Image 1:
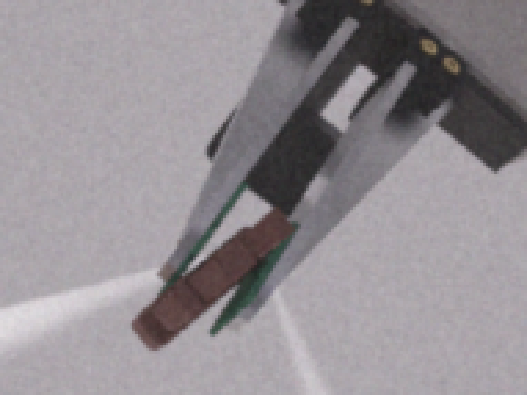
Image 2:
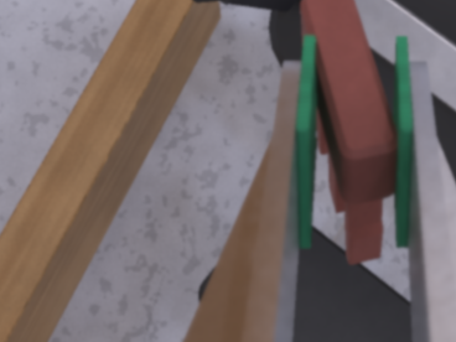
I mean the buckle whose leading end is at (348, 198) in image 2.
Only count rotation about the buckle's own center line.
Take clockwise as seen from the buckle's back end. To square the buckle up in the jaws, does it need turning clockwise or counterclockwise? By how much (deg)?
14° clockwise

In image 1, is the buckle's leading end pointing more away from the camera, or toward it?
toward

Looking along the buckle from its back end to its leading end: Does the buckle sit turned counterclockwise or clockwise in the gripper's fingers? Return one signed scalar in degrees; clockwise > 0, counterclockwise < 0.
-14

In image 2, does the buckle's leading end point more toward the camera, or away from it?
away
